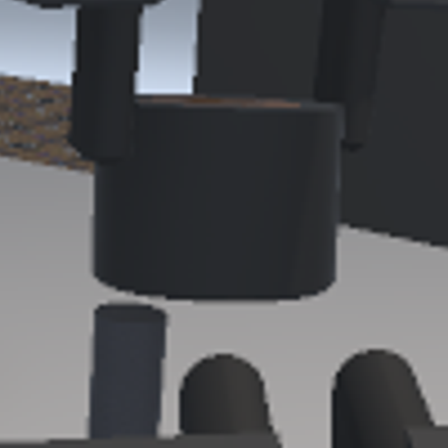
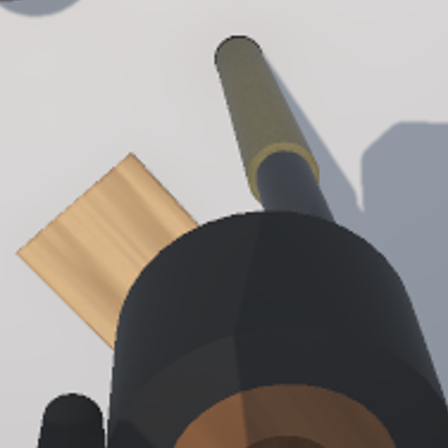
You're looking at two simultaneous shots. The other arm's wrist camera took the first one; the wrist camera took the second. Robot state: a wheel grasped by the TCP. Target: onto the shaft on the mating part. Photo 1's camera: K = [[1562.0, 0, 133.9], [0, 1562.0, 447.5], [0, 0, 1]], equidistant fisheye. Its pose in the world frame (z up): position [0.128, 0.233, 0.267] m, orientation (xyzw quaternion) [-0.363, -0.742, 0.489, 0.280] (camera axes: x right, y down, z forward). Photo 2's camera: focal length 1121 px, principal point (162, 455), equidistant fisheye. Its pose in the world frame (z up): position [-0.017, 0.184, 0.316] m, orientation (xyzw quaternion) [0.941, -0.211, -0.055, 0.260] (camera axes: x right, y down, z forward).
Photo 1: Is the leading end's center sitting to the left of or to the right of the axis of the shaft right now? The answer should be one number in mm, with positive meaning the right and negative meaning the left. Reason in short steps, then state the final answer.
Leading end at (213, 282), shaft at (130, 312)
Gap along the axis ≈ 4.0 mm
Pushed straight on, it lands at (210, 314)
Its miss has a component of 79.6 px to the right
Scale that way ≈ 8.33 px/mm
Offset = 79.6 / 8.33 = 9.6 mm
Final answer: 9.6

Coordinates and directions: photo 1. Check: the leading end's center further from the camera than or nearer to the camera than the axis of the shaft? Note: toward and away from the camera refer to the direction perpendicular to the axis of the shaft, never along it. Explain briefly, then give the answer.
Photo 1: leading end at (213, 282), shaft at (130, 312)
Photo 2: leading end at (266, 344), shaft at (349, 359)
Let g be the gap along the axis, d the offset away from photo 1's camera, and s the offset to the right in photo 1
s ≈ 9.6 mm
In photo 1 it looks 4.3 mm out along the axis: 0.96 g + 0.28 d - 0.01 s = 4.3
In photo 2 it looks -7.1 mm across the axis (right is positive): -0.8 d - 0.59 s = -7.1
Solving: g = 4.1 mm, d = 1.8 mm
Final answer: Further

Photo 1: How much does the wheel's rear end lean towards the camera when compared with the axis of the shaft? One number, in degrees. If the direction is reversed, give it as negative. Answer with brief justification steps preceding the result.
If it were straight, the wheel would be seen about 75° from end-on
It's seen about 81° from end-on
Its rear end leans 81 - 75 = 6° further from the camera, so its leading end points nearer to the camera
Final answer: -6

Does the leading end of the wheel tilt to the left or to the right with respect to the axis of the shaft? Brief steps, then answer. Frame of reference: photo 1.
Leading end at (213, 282)
20 mm back along its center line: (218, 115)
If it were straight, that would be at (225, 117)
The difference has a component of 6.9 px to the left
At about 8.54 px/mm, that's 6.9 / 8.54 = 0.8 mm
Its rear end leans asin(0.8 / 20) = 2° that way, so its leading end points to the right
Final answer: Right

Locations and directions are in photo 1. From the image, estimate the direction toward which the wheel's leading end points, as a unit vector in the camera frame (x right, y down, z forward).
[-0.02, 0.96, 0.27]

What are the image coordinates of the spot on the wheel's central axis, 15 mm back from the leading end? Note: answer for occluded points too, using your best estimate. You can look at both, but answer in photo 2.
(277, 434)

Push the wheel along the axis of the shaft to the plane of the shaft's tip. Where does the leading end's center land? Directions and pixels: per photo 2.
(262, 327)

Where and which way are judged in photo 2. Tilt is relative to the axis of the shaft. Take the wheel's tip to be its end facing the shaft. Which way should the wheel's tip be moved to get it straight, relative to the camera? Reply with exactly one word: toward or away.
away

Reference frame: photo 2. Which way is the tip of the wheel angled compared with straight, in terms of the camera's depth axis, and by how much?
Toward the camera, 5°
